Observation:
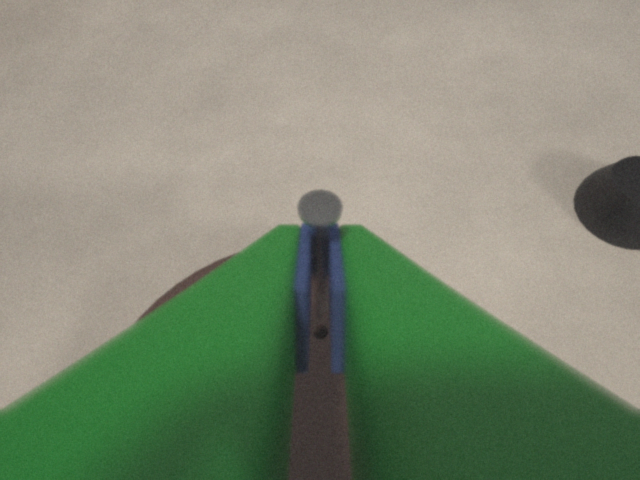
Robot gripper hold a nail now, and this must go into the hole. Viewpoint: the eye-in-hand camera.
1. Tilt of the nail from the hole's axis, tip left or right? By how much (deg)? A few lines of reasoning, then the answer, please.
Tip at [320, 318]
50 mm back along its center line: [320, 208]
If it were straight, that would be at [292, 209]
The difference has a component of 27.0 px right
At about 5.0 px/mm, that's 27.0 / 5.0 = 5.4 mm
Its tail end leans asin(5.4 / 50) = 6° that way, so its tip points left
Answer: left, 6°
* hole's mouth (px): [320, 332]
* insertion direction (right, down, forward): [0.11, 0.56, 0.82]
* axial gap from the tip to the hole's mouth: 9.1 mm
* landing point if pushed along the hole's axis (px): [323, 331]
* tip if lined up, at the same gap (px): [317, 318]
